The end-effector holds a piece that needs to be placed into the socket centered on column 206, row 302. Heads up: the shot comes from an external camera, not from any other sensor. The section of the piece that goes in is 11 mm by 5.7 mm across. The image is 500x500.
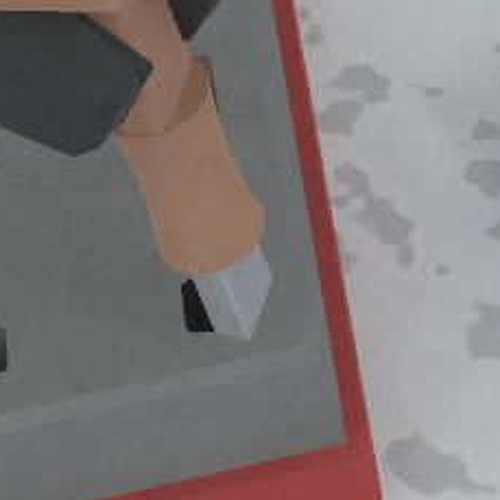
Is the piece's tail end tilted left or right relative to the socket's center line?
Left

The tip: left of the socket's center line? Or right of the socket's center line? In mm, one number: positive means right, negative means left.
4.4

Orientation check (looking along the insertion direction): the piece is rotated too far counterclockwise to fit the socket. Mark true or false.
False

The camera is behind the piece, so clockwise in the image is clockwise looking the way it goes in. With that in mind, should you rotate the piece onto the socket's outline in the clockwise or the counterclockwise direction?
Rotate it in the counterclockwise direction.

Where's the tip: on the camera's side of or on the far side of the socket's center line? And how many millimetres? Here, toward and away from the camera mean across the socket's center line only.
12.6 mm to the camera's side

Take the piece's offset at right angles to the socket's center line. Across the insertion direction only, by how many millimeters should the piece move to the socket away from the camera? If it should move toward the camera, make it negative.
+12.6 mm
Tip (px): [242, 308]
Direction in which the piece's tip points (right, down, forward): [0.22, 0.71, 0.67]
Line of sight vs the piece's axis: 43°
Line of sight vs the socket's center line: 44°
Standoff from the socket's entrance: 10.2 mm
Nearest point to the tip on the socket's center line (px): [190, 252]
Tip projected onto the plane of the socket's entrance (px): [258, 358]
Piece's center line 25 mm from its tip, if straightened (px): [203, 177]
